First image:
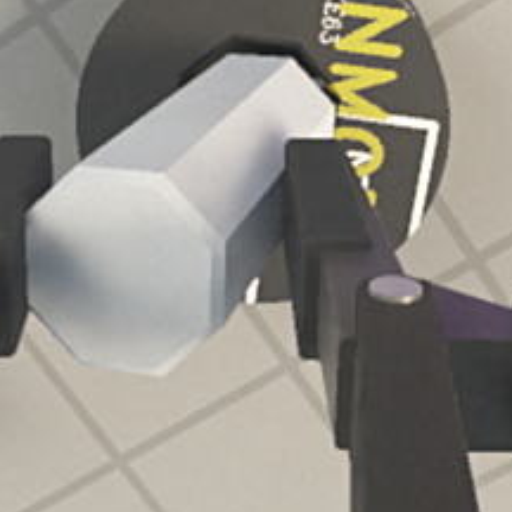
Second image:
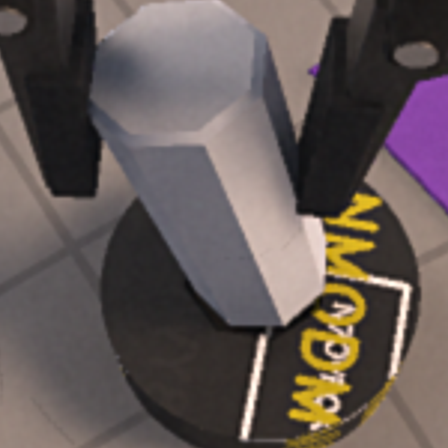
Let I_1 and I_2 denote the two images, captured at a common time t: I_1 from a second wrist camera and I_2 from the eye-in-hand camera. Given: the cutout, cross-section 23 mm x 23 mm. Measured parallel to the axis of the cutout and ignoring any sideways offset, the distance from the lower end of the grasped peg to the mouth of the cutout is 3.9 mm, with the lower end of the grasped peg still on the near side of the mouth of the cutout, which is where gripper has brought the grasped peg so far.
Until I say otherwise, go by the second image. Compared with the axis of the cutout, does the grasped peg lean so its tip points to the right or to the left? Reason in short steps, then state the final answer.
Tip at [262, 268]
50 mm back along its center line: [199, 125]
If it were straight, that would be at [265, 133]
The difference has a component of 66.5 px to the left
At about 7.42 px/mm, that's 66.5 / 7.42 = 9.0 mm
Its rear end leans asin(9.0 / 50) = 10° that way, so its tip points to the right
=> Right
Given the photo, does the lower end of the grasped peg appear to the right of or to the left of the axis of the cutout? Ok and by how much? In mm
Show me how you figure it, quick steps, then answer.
Tip at [262, 268], cutout at [256, 272]
Gap along the axis ≈ 3.9 mm
Pushed straight in, it lands at [261, 276]
Its miss has a component of 5.0 px to the right
Scale that way ≈ 5.54 px/mm
Offset = 5.0 / 5.54 = 0.9 mm
=> Right, 0.9 mm
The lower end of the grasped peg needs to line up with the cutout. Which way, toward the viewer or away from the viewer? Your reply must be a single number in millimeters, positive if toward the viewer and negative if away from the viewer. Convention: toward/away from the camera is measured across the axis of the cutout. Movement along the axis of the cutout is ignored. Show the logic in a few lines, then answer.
The second image: tip at [262, 268], cutout at [256, 272]
The first image: tip at [260, 129], cutout at [255, 117]
Let g be the gap along the axis, d the offset away from the second image's camera, and s the offset to the right in the second image
s ≈ 0.9 mm
In the second image it looks 0.7 mm out along the axis: 0.37 g + 0.93 d - 0.01 s = 0.7
In the first image it looks 1.6 mm out along the axis: 0.27 g - 0.94 d - 0.21 s = 1.6
Solving: g = 3.9 mm, d = -0.8 mm
=> -0.8
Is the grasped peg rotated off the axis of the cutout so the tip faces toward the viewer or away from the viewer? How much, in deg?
Toward, 2°
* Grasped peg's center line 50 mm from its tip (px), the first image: [160, 231]
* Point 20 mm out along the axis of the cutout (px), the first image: [247, 155]
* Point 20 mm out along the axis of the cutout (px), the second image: [257, 227]
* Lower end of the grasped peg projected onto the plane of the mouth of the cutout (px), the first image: [261, 122]
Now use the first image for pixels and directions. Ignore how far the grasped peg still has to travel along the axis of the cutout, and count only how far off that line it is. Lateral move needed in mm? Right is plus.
-1.0 mm
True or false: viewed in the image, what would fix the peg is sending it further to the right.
False
